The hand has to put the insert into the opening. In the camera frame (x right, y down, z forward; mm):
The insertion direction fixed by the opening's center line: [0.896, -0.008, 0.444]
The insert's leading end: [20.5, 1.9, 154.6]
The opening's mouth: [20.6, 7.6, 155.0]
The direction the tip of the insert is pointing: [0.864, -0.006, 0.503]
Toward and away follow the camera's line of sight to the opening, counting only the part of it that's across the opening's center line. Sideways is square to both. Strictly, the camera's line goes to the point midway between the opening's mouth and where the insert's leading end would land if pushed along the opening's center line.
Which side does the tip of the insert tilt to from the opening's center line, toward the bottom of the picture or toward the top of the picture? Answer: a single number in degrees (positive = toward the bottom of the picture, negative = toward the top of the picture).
0
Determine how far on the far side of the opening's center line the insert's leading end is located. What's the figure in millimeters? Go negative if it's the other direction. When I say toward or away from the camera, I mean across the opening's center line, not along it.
-0.5
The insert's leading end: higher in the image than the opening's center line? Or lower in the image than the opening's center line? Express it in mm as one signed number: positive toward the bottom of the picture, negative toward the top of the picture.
-5.6
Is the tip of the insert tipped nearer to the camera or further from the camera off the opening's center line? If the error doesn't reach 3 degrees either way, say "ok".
further
